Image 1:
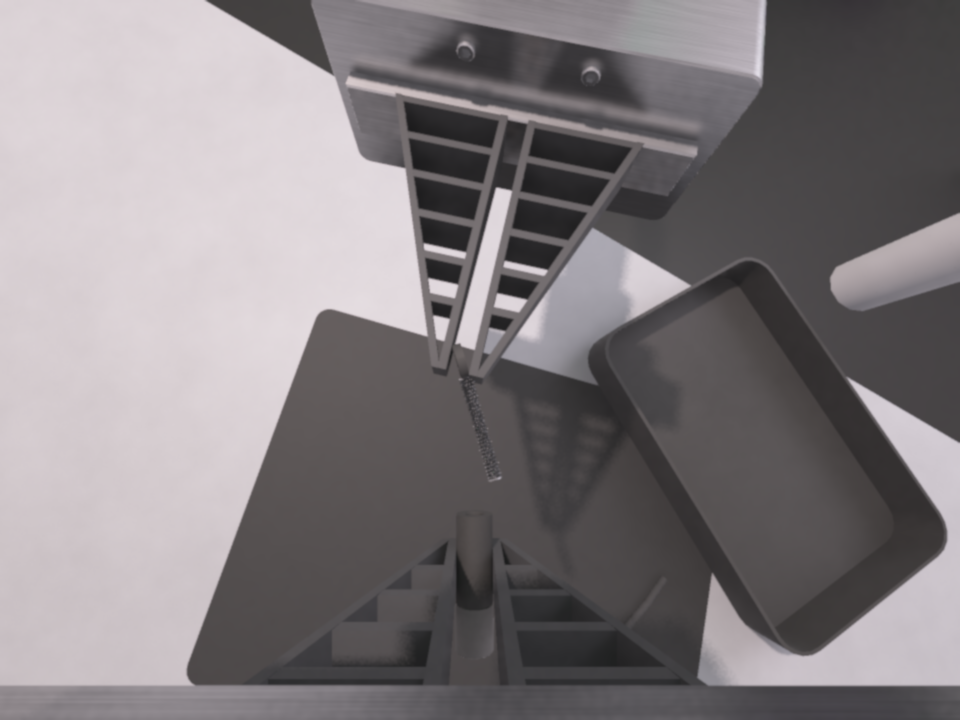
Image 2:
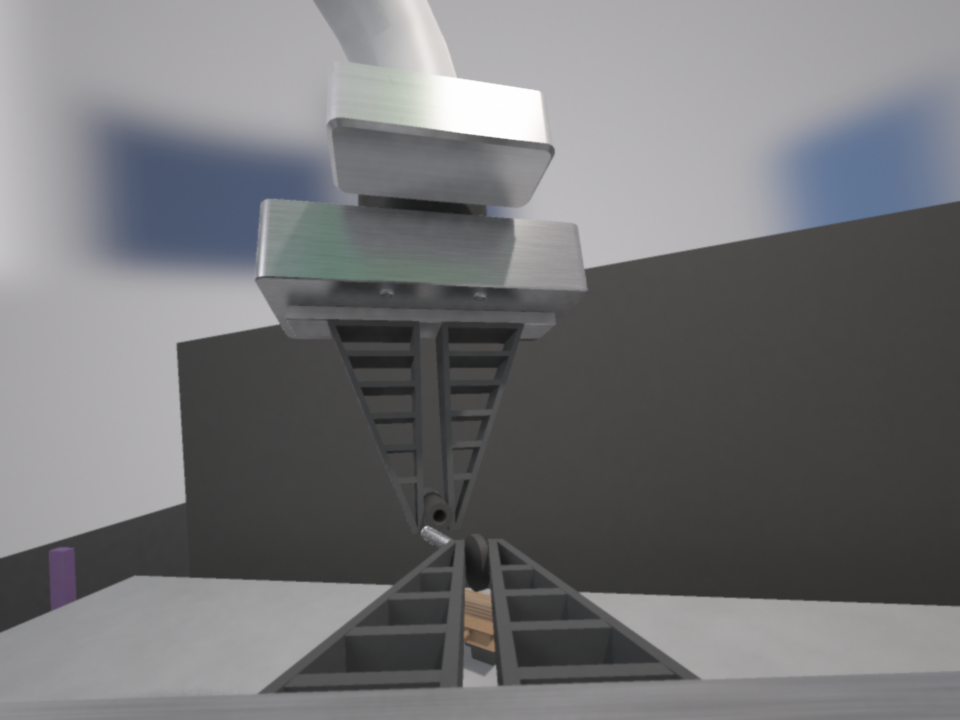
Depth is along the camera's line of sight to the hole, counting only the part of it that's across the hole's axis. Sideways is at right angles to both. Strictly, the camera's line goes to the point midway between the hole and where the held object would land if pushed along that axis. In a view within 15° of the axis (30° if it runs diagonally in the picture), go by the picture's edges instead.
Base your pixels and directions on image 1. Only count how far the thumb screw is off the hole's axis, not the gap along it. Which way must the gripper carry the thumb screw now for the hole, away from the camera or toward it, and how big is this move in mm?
Toward the camera, 2.7 mm.
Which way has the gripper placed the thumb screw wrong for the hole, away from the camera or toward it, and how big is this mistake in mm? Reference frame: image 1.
Away from the camera, 2.7 mm.
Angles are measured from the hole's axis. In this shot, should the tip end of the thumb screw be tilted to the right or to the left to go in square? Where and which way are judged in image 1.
It should be tilted to the left.
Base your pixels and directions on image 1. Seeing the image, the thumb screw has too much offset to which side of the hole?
The right
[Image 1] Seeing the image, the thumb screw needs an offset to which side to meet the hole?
The left
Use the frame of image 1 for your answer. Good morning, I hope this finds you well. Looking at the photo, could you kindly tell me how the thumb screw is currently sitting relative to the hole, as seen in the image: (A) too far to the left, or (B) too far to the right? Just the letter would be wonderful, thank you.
B
